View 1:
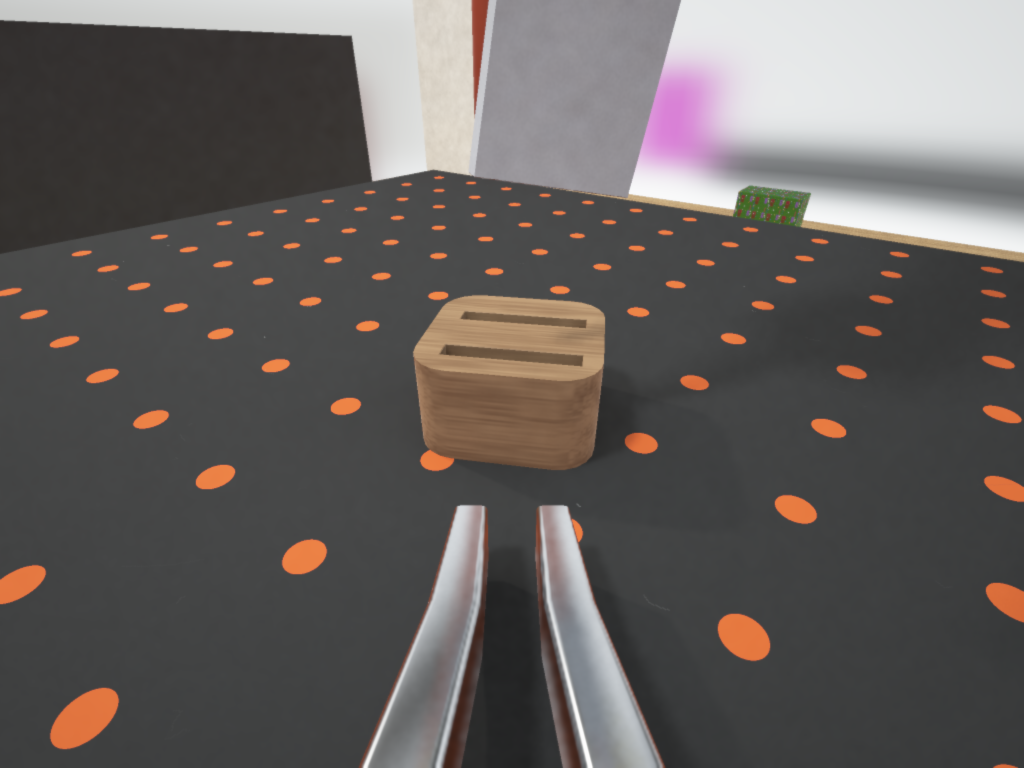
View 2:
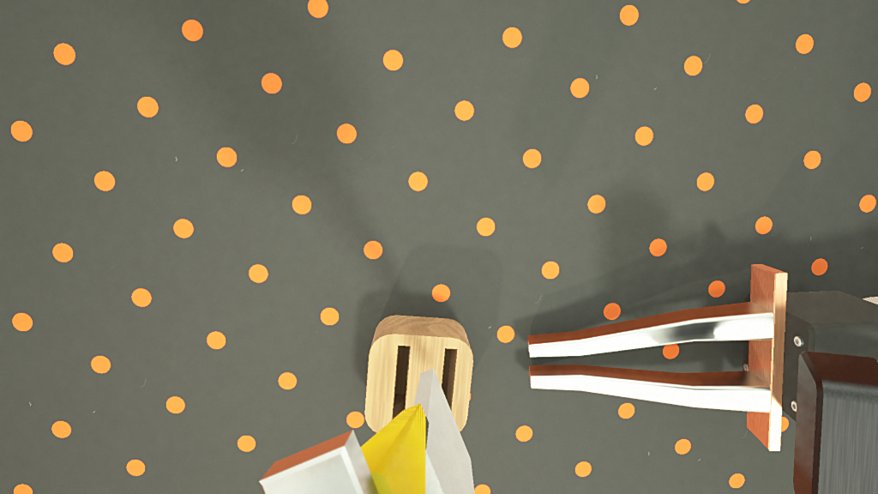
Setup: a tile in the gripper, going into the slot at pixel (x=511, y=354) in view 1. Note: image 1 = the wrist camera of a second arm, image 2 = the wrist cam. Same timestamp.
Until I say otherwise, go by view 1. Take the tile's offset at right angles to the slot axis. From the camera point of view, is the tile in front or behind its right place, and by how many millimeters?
Behind, 3.5 mm
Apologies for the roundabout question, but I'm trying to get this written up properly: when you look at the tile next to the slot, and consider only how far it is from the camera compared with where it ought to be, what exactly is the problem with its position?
It's too far from the camera
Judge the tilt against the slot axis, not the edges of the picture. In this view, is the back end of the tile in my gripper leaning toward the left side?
No
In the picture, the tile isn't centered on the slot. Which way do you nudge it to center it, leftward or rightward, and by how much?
Leftward, 9.8 mm
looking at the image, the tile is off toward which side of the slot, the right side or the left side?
the right side
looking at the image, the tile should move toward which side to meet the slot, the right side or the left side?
the left side
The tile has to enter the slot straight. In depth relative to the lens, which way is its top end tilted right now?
Away from the lens
